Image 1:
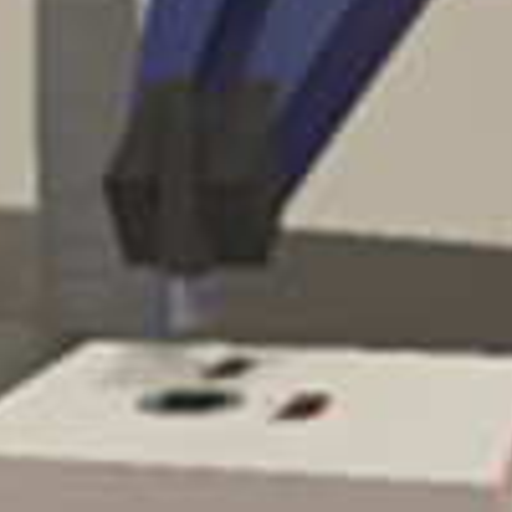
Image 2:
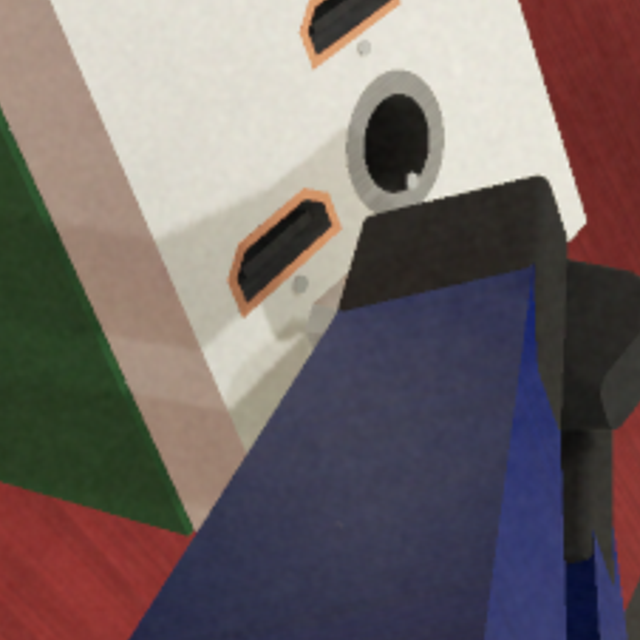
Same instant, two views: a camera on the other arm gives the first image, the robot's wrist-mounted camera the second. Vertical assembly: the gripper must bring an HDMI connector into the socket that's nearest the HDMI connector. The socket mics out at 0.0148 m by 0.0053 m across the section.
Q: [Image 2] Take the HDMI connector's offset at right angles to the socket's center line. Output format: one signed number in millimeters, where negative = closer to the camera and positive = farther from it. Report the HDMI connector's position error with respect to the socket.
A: 3

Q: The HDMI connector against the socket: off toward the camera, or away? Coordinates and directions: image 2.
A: away

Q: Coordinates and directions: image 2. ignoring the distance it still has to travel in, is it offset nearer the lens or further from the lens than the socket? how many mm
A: further from the lens, 3 mm

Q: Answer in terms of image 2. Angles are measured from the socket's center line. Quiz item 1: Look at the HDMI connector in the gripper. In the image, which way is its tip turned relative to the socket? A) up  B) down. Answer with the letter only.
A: A

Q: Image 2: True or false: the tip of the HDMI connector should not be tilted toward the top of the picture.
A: True

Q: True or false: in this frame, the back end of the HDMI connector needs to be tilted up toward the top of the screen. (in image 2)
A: True

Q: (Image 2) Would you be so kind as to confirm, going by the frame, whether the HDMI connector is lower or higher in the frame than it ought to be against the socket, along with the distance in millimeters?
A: Lower, 4 mm

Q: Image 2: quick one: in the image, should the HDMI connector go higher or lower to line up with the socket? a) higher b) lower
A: a

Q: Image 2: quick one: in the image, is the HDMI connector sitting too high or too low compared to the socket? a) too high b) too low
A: b
